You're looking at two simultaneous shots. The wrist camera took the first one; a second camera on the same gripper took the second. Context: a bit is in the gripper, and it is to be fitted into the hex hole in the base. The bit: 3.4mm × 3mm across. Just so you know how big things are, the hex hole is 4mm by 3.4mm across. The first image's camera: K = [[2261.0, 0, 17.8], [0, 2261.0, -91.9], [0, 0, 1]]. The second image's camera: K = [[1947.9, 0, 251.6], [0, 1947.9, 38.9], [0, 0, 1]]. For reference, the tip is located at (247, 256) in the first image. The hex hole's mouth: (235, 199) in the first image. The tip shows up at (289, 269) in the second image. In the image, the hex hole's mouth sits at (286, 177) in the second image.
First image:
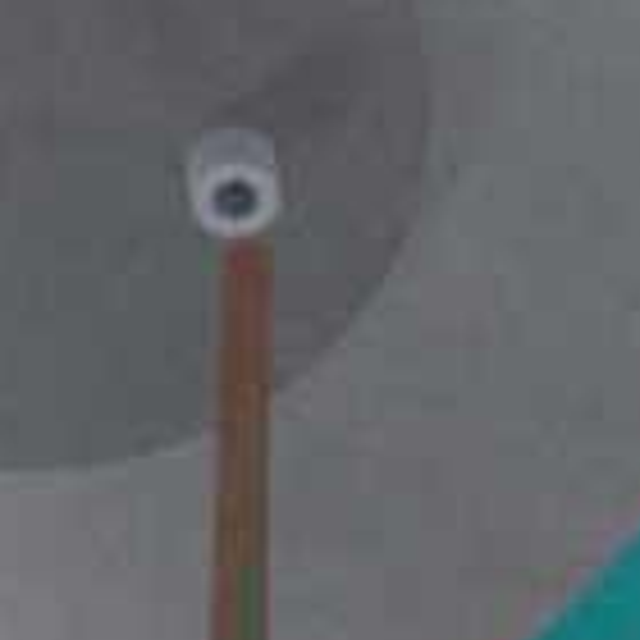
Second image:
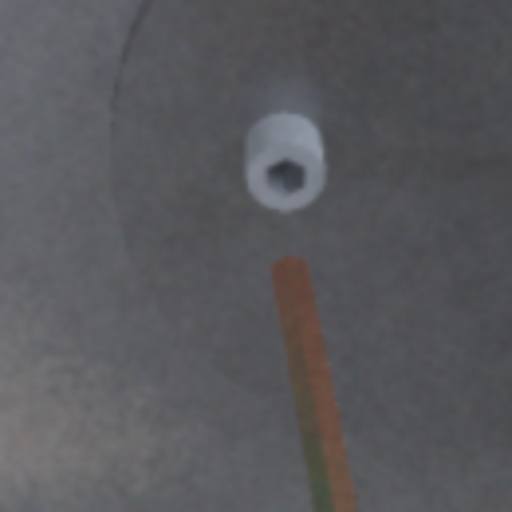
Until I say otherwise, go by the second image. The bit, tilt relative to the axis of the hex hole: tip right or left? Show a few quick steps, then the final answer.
Tip at (289, 269)
20 mm back along its center line: (322, 438)
If it were straight, that would be at (303, 431)
The difference has a component of 18.3 px right
At about 13.66 px/mm, that's 18.3 / 13.66 = 1.3 mm
Its back end leans asin(1.3 / 20) = 4° that way, so its tip points left
Answer: Left
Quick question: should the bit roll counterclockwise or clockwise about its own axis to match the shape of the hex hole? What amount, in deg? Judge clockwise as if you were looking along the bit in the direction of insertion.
Hard to tell from this view: probably between 18° clockwise and 10° counterclockwise. I'd look again from closer, or from another side.
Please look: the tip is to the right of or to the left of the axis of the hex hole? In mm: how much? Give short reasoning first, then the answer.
Tip at (289, 269), hex hole at (286, 177)
Gap along the axis ≈ 10.3 mm
Pushed straight in, it lands at (283, 199)
Its miss has a component of 4.2 px left
Scale that way ≈ 11.57 px/mm
Offset = 4.2 / 11.57 = 0.4 mm
Answer: 0.4 mm left
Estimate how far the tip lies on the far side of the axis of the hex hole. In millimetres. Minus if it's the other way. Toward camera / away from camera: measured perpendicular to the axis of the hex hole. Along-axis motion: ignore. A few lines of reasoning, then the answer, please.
The second image: tip at (289, 269), hex hole at (286, 177)
The first image: tip at (247, 256), hex hole at (235, 199)
Let g be the gap along the axis, d the offset away from the second image's camera, and s the offset to the right in the second image
s ≈ -0.4 mm
In the second image it looks 7.5 mm out along the axis: 0.55 g + 0.83 d = 7.5
In the first image it looks 4.1 mm out along the axis: 0.57 g - 0.82 d - 0.03 s = 4.1
Solving: g = 10.3 mm, d = 2.2 mm
Answer: +2.2
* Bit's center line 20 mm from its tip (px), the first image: (243, 430)
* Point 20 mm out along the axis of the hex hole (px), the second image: (298, 320)
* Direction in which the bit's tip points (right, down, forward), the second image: [-0.10, -0.52, 0.85]
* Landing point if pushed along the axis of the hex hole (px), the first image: (239, 175)
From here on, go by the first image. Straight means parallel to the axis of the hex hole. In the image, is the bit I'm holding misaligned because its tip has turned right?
Yes
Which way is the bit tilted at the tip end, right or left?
Right
